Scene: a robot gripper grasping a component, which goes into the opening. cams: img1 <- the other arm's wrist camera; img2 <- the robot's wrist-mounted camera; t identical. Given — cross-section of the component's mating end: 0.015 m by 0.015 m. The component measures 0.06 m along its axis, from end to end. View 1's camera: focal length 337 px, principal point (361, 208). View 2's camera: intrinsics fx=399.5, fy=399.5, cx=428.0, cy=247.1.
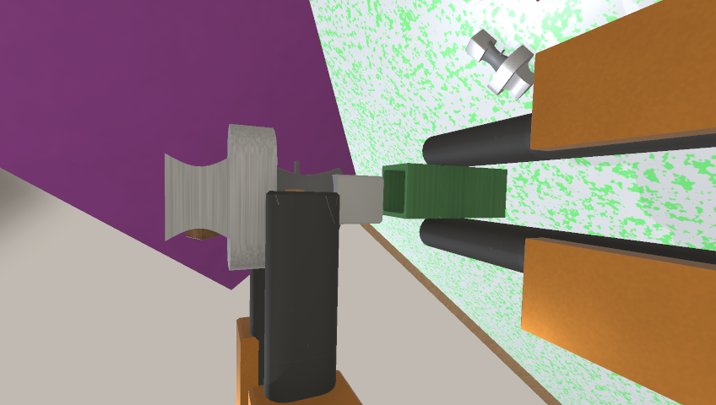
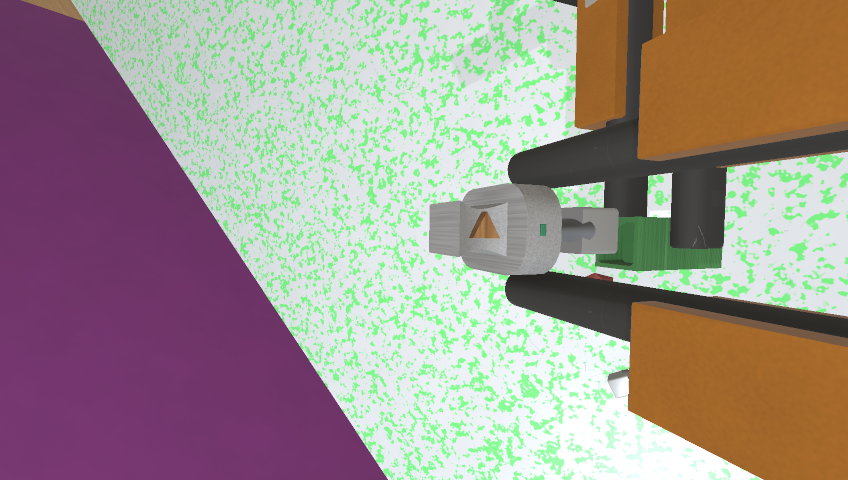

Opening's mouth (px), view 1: (393, 190)
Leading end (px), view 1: (373, 199)
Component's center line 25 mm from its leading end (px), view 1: (299, 198)
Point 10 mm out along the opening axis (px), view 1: (368, 190)
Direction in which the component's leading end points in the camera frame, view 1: [0.92, 0.00, 0.40]
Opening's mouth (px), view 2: (615, 242)
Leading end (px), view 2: (601, 230)
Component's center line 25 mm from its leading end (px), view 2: (541, 230)
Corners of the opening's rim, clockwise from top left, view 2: (599, 221), (634, 221), (632, 266), (598, 262)
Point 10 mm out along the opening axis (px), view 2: (594, 243)
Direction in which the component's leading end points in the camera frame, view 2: [0.93, -0.01, 0.37]
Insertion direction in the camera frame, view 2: [0.93, -0.01, 0.37]
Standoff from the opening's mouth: 10 mm
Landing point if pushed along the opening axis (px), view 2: (622, 231)
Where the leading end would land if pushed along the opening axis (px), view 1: (399, 199)

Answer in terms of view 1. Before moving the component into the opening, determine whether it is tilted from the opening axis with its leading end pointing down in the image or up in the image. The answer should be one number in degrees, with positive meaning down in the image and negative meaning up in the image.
0

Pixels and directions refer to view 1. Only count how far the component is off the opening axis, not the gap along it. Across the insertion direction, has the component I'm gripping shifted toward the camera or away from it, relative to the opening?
It has shifted toward the camera.

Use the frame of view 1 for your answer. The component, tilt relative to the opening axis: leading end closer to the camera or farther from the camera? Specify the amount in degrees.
0°

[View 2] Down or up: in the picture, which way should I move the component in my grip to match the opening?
down
